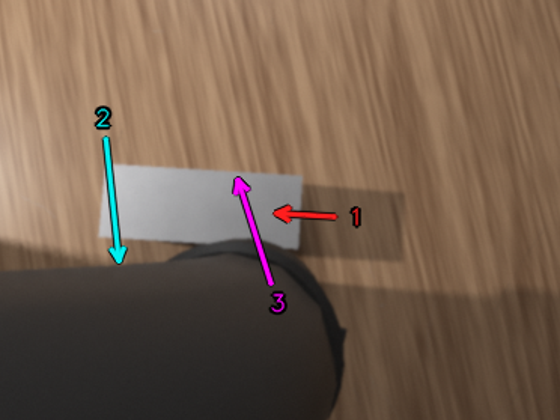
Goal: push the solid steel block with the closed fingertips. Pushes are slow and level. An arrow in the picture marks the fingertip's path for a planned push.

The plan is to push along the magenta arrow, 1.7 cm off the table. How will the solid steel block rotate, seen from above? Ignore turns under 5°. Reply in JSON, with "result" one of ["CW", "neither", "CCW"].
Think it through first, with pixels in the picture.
The push goes from [271, 283] to [238, 179].
In the picture, it goes mostly up.
The center of mass is at [208, 207].
The push's line passes right of the center of mass.
Pushing up, right of the center of mass, turns it counterclockwise.
Answer: {"result": "CCW"}
